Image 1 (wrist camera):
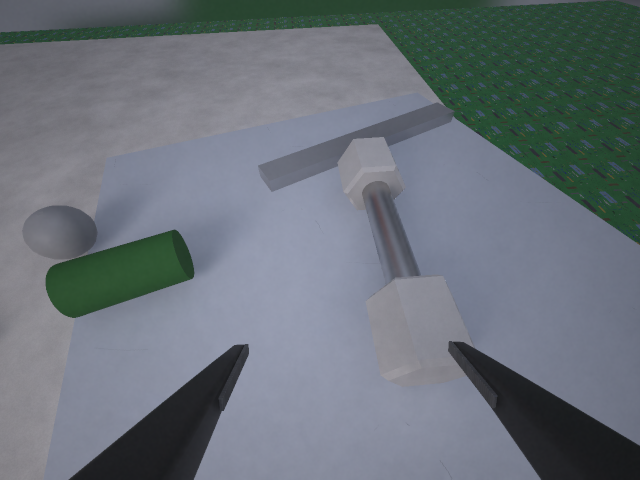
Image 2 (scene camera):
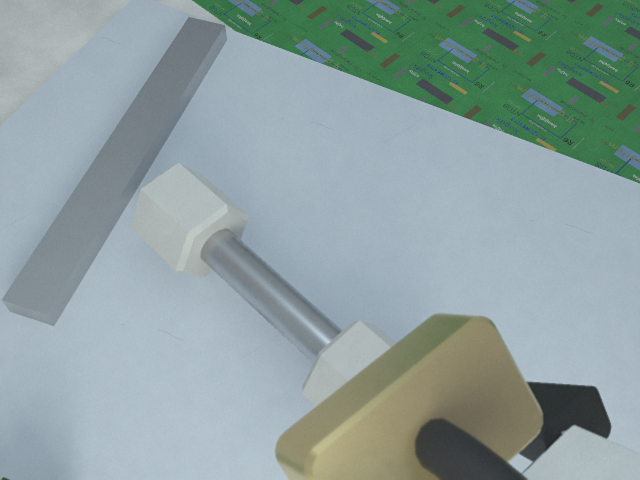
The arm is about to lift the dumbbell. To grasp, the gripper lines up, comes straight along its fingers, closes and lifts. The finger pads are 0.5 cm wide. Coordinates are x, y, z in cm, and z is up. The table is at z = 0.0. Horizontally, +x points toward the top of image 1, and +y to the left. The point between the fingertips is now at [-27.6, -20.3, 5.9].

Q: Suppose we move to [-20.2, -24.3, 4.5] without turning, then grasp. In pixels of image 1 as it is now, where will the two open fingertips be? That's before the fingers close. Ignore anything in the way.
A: [331, 239] and [467, 236]

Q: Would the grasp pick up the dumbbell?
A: No.

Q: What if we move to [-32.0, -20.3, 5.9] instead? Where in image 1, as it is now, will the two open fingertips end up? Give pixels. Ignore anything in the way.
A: [228, 474] and [485, 473]

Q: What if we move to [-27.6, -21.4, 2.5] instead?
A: [281, 367] and [445, 365]

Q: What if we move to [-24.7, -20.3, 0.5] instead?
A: [274, 328] and [407, 326]

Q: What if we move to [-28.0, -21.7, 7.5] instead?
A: [272, 346] and [500, 343]

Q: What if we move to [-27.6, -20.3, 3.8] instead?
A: [258, 361] and [434, 358]

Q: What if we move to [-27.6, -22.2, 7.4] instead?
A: [286, 336] and [507, 333]

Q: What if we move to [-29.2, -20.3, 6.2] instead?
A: [240, 386] and [463, 384]
